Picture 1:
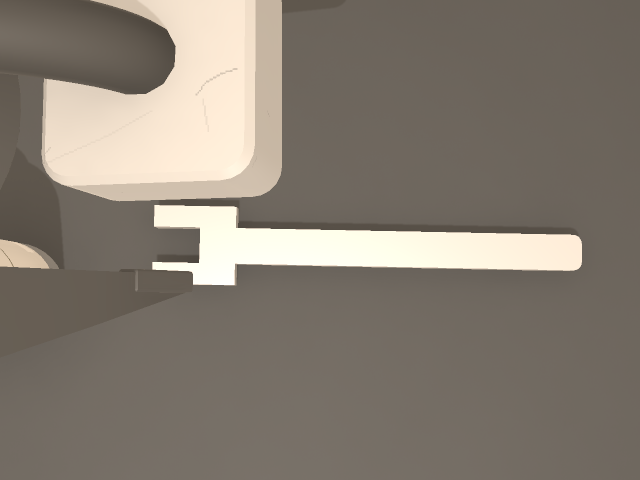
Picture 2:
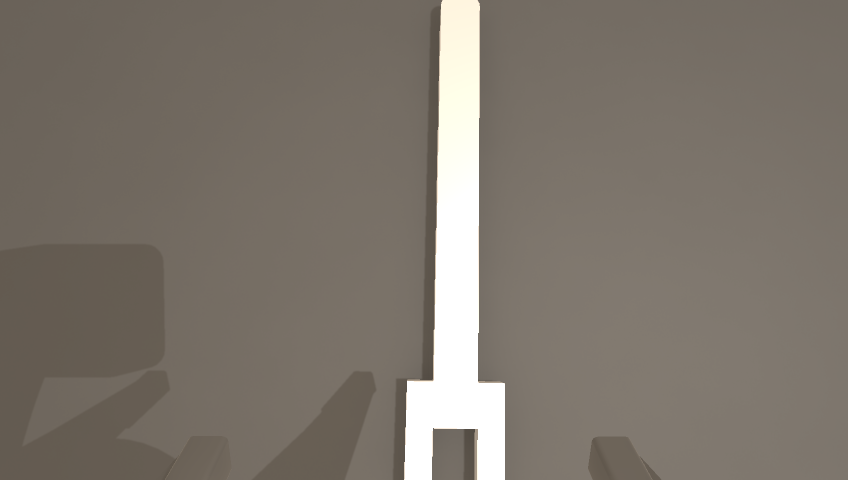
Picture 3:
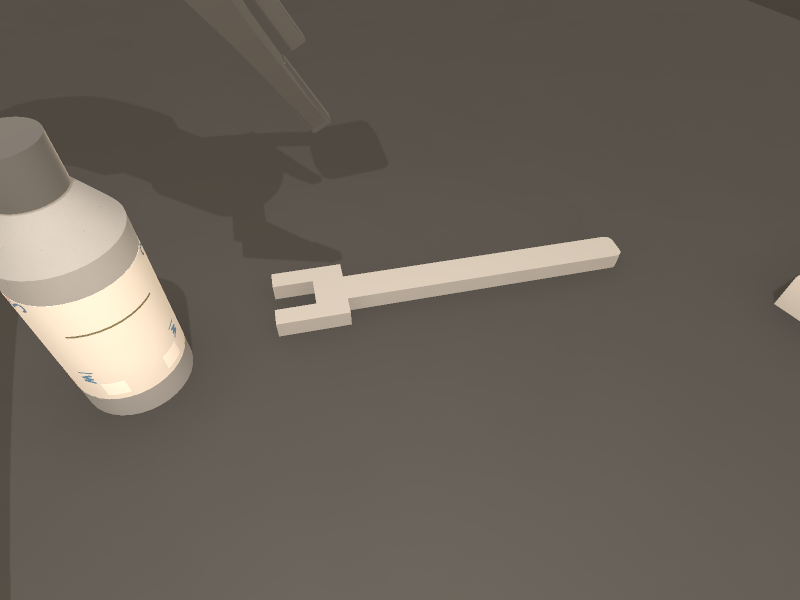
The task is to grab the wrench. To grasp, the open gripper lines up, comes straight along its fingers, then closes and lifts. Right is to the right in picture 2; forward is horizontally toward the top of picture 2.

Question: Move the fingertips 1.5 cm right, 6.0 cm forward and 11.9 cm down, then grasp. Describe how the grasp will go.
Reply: It's held firmly, and lifts cleanly.
